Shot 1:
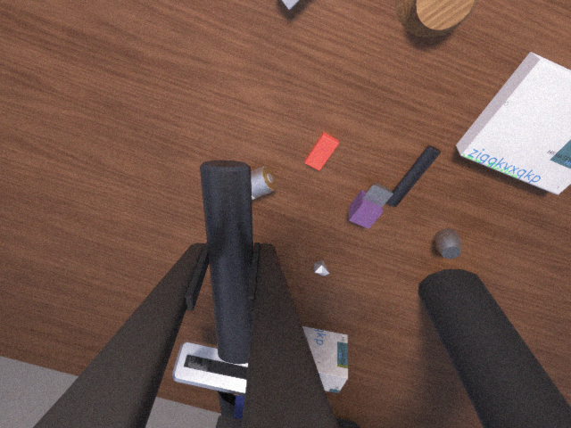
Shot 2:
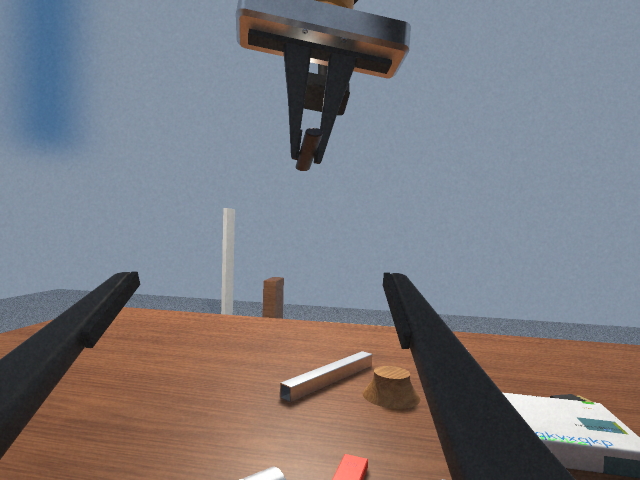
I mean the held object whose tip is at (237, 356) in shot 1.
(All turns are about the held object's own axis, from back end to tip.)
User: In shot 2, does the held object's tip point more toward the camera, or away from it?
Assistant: Toward
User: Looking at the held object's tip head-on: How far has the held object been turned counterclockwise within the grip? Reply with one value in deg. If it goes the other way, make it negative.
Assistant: 7
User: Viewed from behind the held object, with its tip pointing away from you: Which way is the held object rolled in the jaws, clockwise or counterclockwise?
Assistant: Clockwise
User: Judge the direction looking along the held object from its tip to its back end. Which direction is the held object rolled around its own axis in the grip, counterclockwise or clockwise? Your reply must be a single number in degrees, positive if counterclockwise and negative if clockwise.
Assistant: 7
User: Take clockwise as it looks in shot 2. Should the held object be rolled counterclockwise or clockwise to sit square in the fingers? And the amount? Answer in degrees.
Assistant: 7 degrees clockwise
